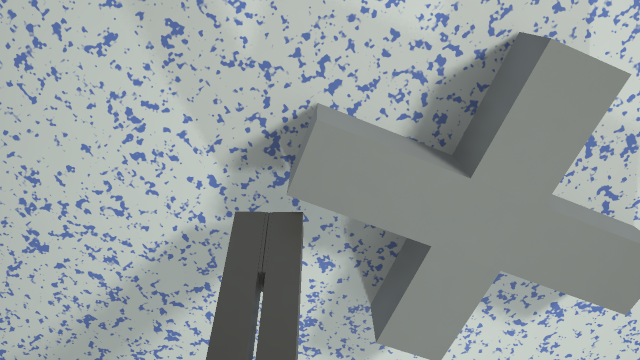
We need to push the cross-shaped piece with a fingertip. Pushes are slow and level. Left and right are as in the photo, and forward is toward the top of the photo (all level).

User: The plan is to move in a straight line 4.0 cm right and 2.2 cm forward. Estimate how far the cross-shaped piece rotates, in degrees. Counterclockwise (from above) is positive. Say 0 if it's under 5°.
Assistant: -25
